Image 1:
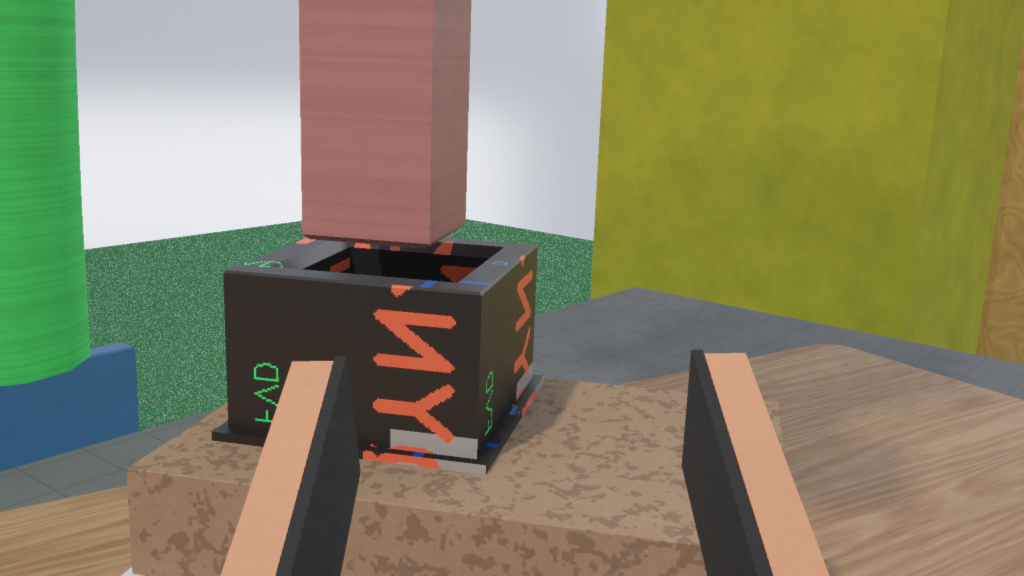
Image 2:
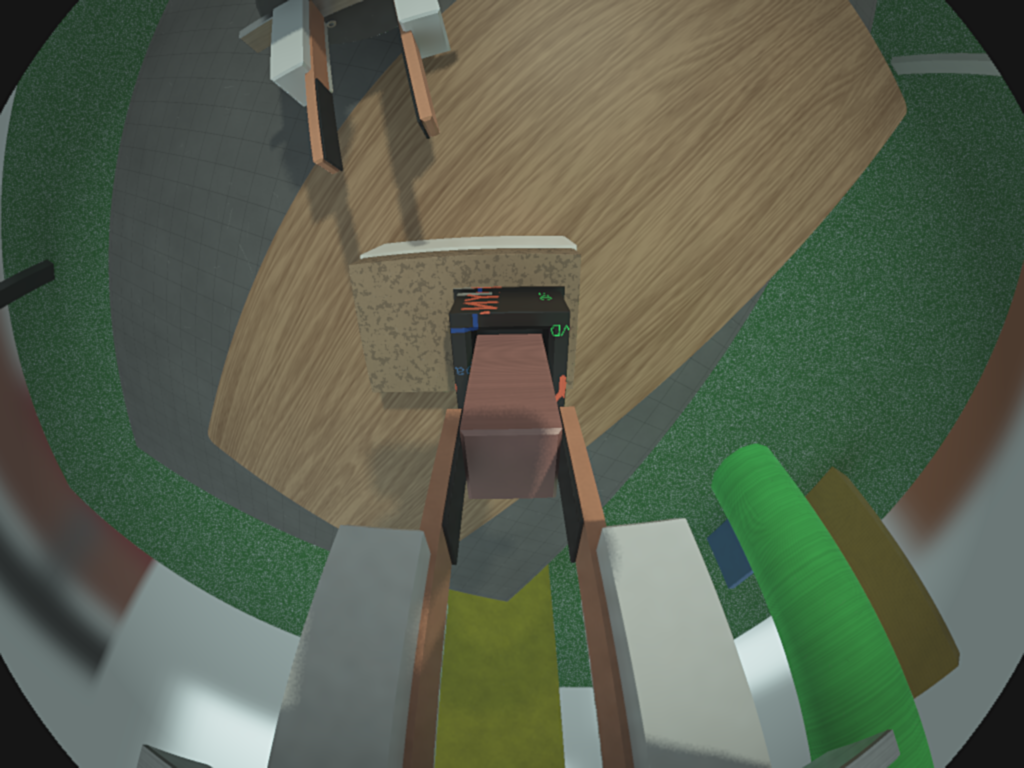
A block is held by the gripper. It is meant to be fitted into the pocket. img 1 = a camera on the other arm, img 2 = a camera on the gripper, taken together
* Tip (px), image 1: [387, 233]
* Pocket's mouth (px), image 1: [394, 256]
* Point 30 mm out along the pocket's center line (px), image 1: [396, 84]
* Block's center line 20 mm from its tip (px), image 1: [388, 116]
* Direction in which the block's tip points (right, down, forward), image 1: [-0.04, 0.97, 0.23]
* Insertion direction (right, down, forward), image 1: [-0.04, 0.97, 0.23]
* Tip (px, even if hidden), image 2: [509, 361]
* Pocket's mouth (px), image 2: [510, 366]
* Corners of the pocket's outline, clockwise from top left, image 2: [470, 332], [549, 331], [547, 398], [475, 399]
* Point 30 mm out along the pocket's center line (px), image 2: [511, 411]
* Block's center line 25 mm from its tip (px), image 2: [510, 399]
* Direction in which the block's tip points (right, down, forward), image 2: [-0.01, -0.50, 0.87]
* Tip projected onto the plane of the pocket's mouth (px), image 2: [509, 356]
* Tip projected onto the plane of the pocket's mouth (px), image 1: [387, 260]
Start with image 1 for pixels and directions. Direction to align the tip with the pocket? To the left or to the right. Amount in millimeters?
1.3 mm right
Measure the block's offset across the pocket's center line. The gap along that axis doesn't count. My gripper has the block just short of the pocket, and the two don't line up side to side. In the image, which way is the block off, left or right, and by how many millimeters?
Left, 1.3 mm
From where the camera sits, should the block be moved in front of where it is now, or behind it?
behind
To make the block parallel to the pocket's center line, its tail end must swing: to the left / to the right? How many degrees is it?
0°
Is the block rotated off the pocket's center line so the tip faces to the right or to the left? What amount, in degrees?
0°
